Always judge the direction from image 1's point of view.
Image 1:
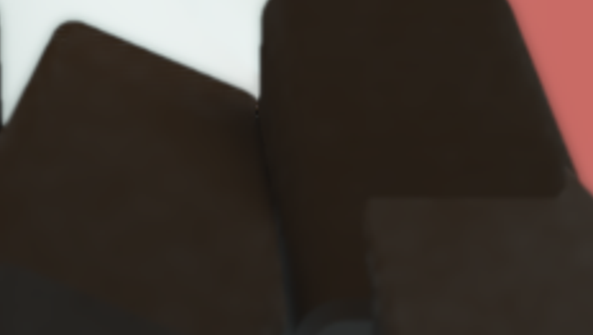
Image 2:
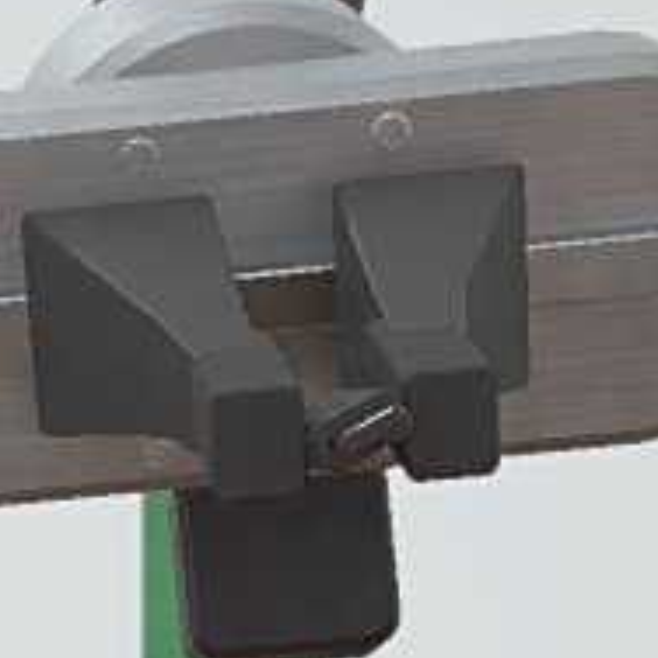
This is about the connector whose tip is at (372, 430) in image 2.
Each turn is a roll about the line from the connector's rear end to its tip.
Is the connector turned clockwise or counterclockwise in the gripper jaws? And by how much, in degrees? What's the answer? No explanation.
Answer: Clockwise, 23°
